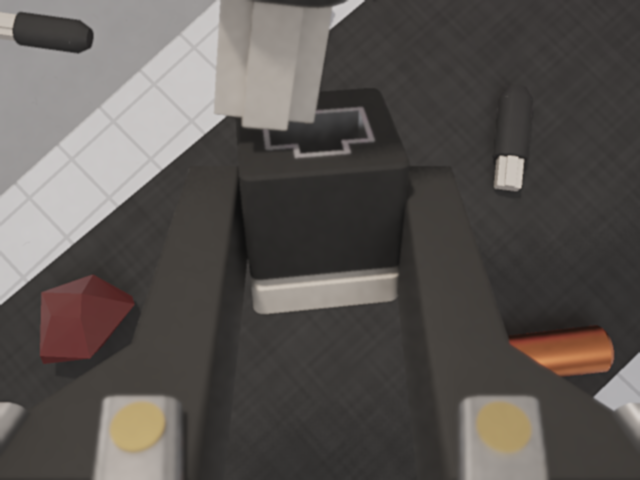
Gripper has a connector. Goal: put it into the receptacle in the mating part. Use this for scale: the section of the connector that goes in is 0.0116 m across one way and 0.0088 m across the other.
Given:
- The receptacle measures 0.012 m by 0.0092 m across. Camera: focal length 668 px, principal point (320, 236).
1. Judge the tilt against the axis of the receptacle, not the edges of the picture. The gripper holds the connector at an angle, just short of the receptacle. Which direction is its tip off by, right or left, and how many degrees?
Left, 9.4 degrees
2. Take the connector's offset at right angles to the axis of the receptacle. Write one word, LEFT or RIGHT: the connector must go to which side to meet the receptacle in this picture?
RIGHT
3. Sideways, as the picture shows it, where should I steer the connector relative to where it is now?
Further right
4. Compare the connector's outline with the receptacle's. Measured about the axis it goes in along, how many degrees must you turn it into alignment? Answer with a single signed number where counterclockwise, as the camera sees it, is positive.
+1.8 degrees
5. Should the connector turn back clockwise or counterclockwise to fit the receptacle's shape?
counterclockwise
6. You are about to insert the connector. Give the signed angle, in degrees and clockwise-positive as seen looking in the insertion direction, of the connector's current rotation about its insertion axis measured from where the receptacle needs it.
+1.8°
